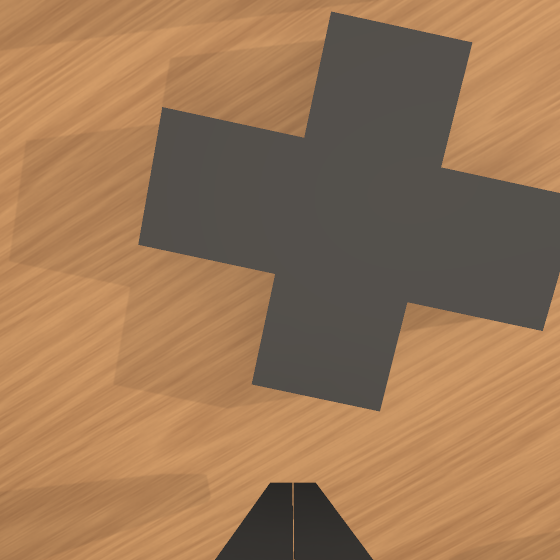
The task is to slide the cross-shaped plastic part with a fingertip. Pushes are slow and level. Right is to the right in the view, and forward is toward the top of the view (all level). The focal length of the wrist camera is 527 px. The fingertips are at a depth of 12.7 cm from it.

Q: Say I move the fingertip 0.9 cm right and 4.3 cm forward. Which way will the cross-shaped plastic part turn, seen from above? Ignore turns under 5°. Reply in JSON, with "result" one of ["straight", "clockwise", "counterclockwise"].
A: {"result": "straight"}

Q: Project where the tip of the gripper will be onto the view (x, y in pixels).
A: (332, 321)

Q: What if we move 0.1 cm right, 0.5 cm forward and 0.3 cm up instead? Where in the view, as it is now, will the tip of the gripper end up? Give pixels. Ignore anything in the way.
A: (299, 482)
